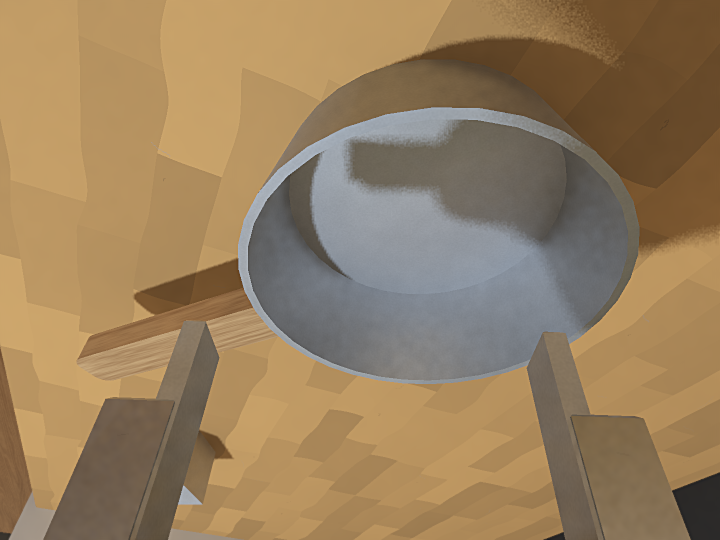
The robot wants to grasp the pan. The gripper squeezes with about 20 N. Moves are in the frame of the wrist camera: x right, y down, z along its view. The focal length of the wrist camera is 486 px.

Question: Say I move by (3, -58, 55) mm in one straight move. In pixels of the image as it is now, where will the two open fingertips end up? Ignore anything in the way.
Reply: (265, 166) and (490, 171)

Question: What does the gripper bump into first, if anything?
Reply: The pan

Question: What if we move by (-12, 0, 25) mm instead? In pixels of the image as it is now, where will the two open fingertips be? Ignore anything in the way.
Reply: (199, 326) and (467, 335)

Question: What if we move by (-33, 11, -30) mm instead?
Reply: (13, 410) and (422, 425)
